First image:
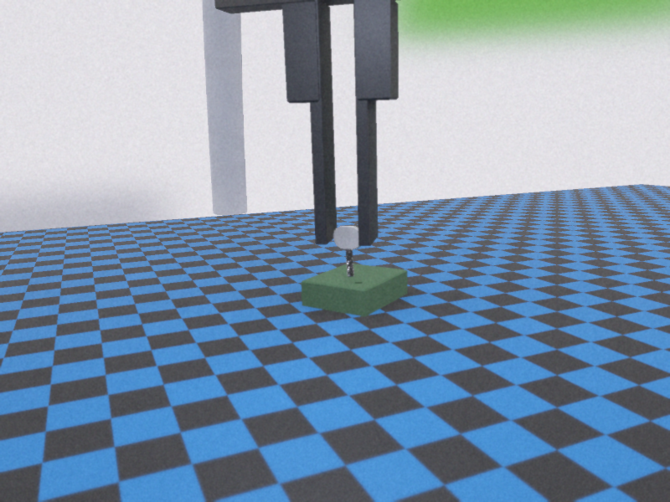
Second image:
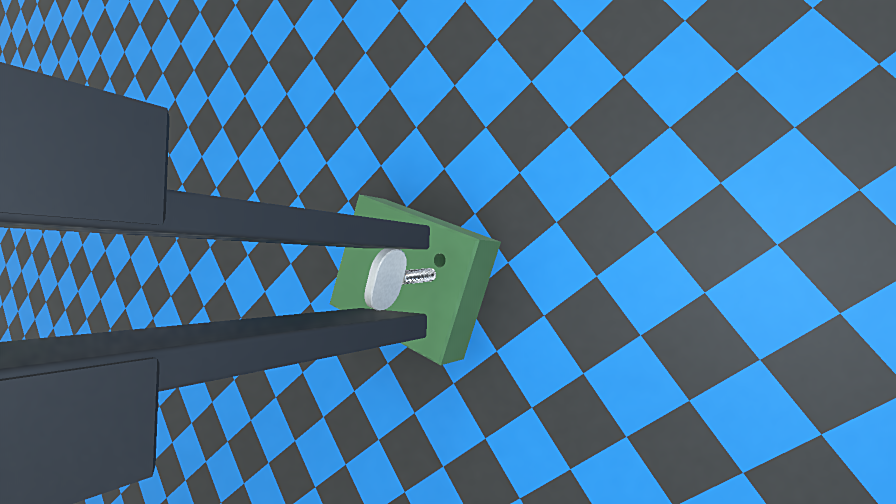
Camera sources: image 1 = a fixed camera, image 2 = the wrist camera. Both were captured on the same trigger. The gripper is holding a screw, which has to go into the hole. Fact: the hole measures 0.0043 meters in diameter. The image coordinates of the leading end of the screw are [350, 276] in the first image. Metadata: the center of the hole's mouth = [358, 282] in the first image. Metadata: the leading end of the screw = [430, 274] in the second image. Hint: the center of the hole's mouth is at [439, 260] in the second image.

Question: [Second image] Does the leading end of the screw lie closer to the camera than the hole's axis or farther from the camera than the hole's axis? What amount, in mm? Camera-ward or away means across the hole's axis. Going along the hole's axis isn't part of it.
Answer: farther, 0.9 mm
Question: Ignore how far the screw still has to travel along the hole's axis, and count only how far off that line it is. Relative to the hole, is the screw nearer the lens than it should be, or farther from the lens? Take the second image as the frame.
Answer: Farther
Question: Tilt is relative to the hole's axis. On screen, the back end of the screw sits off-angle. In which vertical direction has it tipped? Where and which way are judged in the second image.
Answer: Down
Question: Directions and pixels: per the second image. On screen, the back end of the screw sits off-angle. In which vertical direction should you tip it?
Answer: Up
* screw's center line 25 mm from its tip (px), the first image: [347, 229]
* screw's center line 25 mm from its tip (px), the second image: [376, 280]
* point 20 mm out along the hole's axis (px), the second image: [398, 259]
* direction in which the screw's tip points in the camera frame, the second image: [0.54, -0.02, 0.84]
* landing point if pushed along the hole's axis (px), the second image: [437, 274]
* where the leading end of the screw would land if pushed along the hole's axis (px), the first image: [350, 282]
